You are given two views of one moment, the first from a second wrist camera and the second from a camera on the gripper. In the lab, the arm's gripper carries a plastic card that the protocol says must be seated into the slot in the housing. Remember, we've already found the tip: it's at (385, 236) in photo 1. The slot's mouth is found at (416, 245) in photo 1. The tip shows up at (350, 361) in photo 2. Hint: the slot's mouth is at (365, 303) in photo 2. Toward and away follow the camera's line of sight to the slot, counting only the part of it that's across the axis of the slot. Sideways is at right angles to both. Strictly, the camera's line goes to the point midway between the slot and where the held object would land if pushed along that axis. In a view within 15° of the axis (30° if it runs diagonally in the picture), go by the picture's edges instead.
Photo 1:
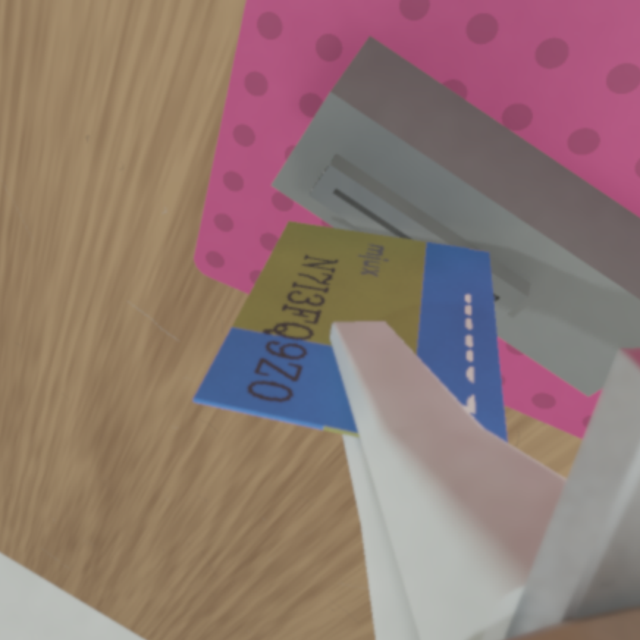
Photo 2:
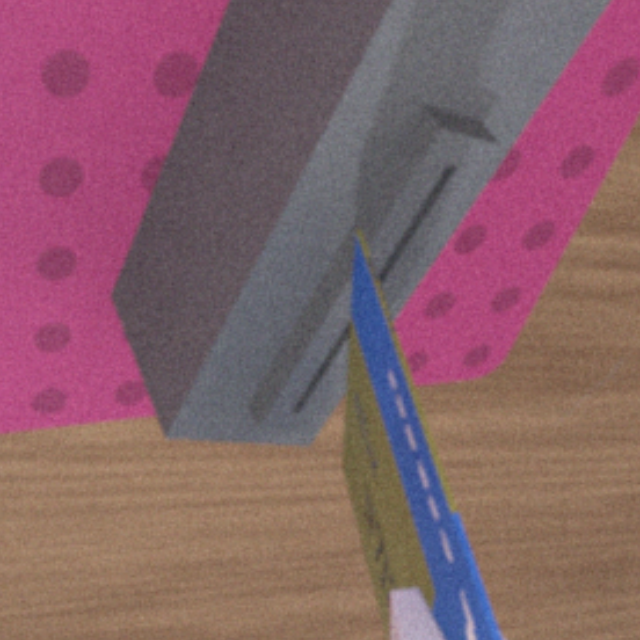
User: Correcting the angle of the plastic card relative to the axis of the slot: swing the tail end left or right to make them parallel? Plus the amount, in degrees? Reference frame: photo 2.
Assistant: Right, 8°
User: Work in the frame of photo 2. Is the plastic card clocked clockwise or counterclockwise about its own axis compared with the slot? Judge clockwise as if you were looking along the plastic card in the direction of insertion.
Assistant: Counterclockwise
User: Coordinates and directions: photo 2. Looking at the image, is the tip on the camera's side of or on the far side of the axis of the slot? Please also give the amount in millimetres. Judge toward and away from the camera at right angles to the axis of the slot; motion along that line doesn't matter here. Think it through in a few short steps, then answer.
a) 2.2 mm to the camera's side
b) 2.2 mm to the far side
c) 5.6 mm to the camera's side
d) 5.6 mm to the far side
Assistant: Photo 2: tip at (350, 361), slot at (365, 303)
Photo 1: tip at (385, 236), slot at (416, 245)
Let g be the gap along the axis, d the offset away from photo 2's camera, and s the offset to the right in photo 2
s ≈ -7.2 mm
In photo 2 it looks 7.4 mm out along the axis: 0.76 g + 0.64 d + 0.02 s = 7.4
In photo 1 it looks -8.5 mm across the axis (right is positive): -0.85 d + 0.52 s = -8.5
Solving: g = 5.2 mm, d = 5.6 mm
Final answer: d
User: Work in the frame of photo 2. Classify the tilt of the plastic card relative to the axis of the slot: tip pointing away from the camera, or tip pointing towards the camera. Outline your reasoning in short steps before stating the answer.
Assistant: If it were straight, the plastic card would be seen about 52° from end-on
It's seen about 42° from end-on
Its tail end leans 52 - 42 = 10° towards the camera, so its tip points away from the camera
Final answer: Away
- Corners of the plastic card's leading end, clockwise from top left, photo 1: (293, 221), (483, 250), (482, 253), (293, 224)
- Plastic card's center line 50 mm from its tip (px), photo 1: (366, 328)
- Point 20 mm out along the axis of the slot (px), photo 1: (401, 287)
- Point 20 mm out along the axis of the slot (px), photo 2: (411, 384)
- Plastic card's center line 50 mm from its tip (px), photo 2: (413, 580)
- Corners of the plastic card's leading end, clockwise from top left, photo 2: (354, 236), (360, 236), (346, 460), (341, 461)
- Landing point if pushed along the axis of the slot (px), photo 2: (339, 341)
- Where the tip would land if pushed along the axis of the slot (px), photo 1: (389, 226)
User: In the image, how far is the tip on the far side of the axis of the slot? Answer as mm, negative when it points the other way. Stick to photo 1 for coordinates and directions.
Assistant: -3.0
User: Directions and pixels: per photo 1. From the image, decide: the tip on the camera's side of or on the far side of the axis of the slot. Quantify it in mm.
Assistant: Camera's side, 3.0 mm
